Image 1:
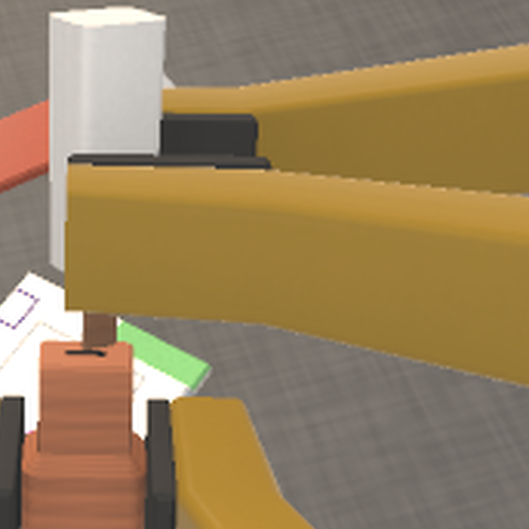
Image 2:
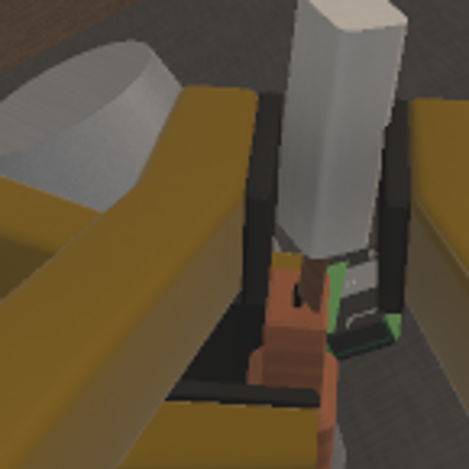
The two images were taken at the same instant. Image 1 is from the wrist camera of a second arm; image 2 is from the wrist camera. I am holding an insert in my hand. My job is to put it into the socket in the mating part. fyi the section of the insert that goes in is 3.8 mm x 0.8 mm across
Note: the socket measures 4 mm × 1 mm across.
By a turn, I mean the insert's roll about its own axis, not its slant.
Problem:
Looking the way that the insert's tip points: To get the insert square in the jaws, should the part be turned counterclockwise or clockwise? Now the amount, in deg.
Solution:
clockwise, 31°
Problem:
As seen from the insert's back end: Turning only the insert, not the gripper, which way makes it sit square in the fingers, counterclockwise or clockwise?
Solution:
clockwise
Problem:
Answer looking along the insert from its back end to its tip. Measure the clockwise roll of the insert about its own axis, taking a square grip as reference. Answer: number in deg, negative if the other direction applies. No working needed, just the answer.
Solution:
-31
